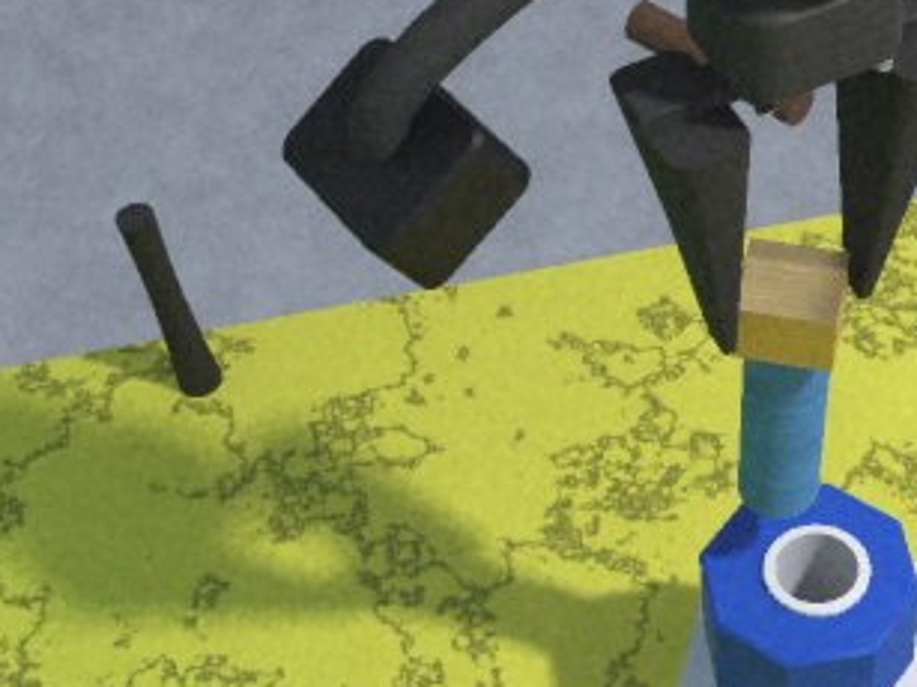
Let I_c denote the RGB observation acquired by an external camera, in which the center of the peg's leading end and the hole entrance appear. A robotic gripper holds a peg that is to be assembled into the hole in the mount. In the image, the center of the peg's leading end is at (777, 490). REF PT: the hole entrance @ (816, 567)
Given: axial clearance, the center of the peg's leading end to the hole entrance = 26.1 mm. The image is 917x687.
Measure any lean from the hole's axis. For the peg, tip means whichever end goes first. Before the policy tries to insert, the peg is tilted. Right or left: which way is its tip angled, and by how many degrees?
Left, 3 degrees

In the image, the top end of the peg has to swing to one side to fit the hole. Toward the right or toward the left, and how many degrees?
Toward the left, 3°

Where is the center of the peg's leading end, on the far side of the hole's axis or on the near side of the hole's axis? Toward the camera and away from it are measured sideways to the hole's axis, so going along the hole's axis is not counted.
far side

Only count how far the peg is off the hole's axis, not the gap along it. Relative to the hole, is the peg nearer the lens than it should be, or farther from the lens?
Farther

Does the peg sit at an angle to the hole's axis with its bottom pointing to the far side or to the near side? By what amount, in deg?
near side, 2°

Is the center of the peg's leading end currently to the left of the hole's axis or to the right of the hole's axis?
left

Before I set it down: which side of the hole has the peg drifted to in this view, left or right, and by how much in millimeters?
Left, 14 millimeters

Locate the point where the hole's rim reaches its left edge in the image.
(774, 567)

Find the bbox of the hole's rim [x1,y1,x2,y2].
[774, 533, 859, 603]

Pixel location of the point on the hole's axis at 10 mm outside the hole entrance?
(817, 551)

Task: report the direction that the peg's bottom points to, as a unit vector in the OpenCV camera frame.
[-0.01, 0.62, 0.79]

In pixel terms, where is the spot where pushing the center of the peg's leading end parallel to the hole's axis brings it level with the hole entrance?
(777, 534)
